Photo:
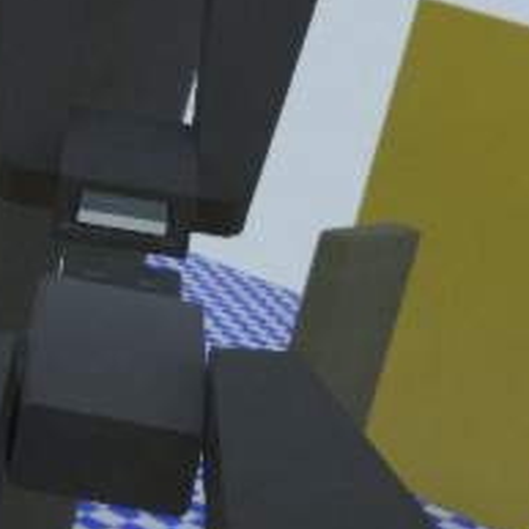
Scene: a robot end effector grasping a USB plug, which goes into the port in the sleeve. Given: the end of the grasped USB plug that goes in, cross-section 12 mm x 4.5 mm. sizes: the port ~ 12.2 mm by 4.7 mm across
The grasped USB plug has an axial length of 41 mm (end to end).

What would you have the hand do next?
Swing the USB plug's back end 2° away from the camera, pivoting on its leading end. Then guide it straight in.
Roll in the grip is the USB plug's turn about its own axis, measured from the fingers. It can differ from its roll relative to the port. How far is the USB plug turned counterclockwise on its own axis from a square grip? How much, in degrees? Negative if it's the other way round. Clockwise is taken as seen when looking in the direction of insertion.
-7
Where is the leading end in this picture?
[118, 281]
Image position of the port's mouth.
[123, 217]
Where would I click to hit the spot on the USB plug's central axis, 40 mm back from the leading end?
[105, 456]
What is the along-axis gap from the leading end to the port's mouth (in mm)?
18.8 mm
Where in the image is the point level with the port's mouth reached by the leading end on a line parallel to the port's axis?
[123, 217]
